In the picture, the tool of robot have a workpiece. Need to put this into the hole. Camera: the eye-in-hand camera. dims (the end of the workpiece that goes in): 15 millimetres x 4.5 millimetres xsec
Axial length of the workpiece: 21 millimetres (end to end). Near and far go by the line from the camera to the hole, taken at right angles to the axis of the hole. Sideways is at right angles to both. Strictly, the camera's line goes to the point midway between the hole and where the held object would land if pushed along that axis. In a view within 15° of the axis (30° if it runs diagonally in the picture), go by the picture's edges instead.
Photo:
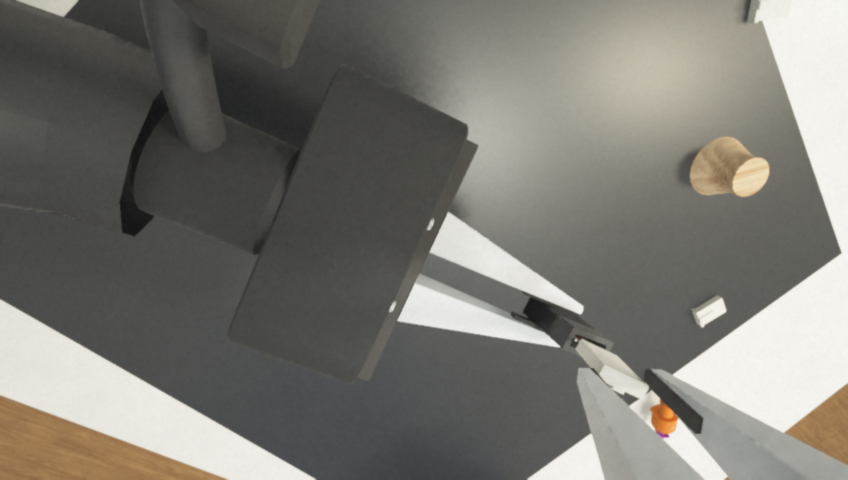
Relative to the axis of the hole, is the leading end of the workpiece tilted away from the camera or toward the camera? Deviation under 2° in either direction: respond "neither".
away

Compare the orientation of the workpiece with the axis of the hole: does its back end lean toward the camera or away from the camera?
toward

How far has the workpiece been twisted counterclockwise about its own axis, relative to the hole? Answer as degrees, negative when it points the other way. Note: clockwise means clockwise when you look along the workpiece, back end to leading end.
-1

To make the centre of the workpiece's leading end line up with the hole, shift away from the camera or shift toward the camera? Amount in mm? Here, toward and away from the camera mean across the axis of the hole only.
away, 2.1 mm

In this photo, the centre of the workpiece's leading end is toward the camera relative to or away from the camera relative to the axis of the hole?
toward

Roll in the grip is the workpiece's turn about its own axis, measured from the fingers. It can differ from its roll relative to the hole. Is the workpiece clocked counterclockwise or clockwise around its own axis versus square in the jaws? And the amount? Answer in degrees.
clockwise, 24°

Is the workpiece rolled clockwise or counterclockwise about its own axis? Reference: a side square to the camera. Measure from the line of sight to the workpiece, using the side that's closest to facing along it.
counterclockwise

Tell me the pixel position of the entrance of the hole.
x=588, y=345

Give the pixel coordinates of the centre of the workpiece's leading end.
x=596, y=352

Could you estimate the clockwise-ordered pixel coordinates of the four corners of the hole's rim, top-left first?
x=575, y=333, x=607, y=345, x=600, y=357, x=569, y=345

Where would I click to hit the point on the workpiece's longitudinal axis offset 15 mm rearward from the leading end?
x=614, y=372

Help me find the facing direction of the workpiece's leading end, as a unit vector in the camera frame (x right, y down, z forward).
[-0.01, -0.18, 0.98]

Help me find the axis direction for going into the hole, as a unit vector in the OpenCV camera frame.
[-0.23, -0.25, 0.94]

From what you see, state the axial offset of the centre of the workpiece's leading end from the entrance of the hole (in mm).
6.9 mm

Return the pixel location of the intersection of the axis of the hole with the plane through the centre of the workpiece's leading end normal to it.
x=599, y=355

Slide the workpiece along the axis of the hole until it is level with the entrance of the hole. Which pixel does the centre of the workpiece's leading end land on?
x=584, y=343

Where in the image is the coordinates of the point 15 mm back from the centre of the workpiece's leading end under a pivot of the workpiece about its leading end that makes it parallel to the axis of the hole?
x=623, y=374
